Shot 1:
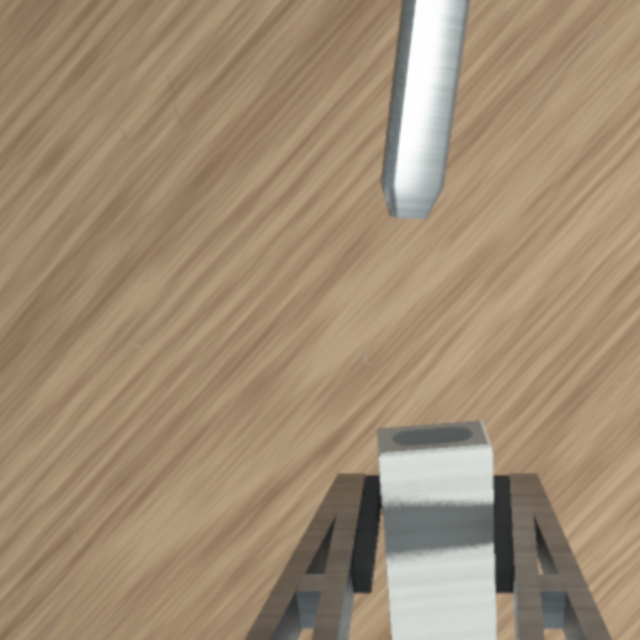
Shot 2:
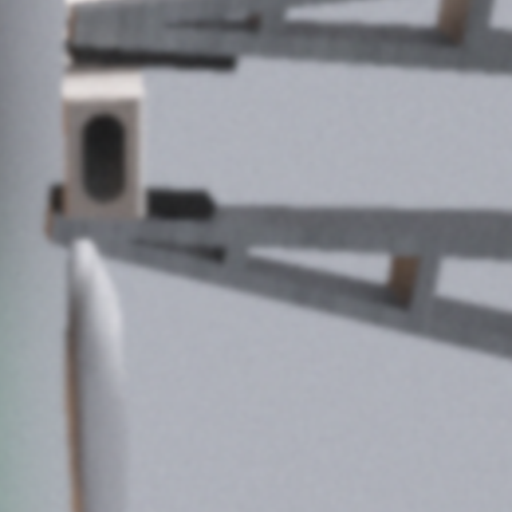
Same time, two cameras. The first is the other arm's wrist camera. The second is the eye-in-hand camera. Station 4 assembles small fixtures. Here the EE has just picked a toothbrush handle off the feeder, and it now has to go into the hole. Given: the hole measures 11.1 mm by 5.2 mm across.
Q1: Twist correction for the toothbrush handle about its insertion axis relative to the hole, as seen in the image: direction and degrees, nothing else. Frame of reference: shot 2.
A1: clockwise 23.6°
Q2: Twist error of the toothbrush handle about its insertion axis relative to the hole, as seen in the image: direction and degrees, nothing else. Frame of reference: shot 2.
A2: counterclockwise 23.6°
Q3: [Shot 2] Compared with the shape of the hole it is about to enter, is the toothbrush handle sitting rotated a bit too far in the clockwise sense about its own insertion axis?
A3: No
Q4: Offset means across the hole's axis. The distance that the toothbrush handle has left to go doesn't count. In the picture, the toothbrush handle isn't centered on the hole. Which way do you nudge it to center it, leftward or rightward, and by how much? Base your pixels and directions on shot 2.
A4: Rightward, 1 mm
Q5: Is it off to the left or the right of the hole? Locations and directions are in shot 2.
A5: left
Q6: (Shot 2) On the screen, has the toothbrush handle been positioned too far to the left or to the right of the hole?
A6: It has been positioned too far to the left.
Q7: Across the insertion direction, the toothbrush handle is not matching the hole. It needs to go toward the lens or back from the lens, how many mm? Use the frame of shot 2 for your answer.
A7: Toward the lens, 2 mm.
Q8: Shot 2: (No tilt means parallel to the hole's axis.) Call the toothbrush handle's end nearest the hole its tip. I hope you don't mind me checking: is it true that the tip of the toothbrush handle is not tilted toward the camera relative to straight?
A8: Yes
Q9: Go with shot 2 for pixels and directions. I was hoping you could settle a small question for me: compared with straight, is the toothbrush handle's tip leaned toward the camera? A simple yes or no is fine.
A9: No
